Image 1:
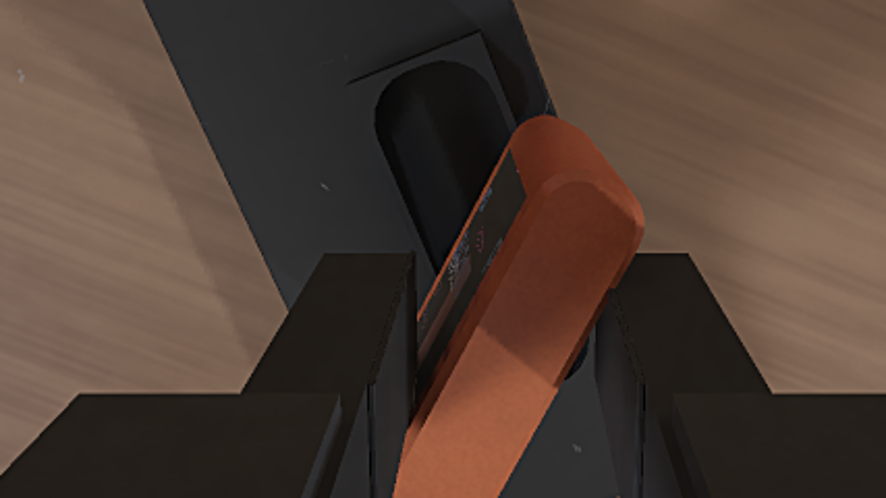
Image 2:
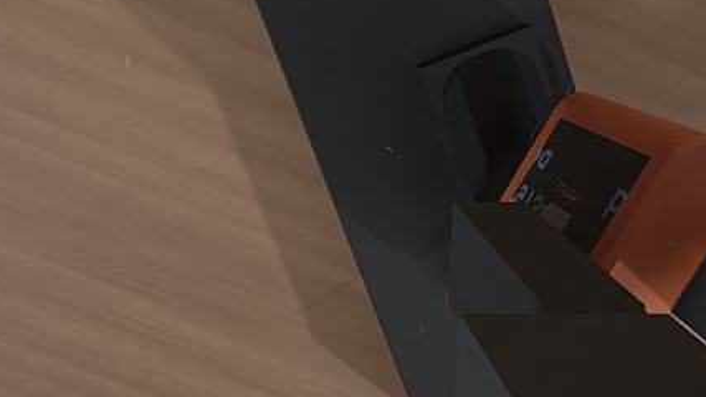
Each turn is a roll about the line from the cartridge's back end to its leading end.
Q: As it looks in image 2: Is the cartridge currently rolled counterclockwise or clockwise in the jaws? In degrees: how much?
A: clockwise, 28°
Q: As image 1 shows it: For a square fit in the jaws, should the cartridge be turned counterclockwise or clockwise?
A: counterclockwise
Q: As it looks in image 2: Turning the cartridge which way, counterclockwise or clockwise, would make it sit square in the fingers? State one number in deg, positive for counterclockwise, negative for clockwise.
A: 28
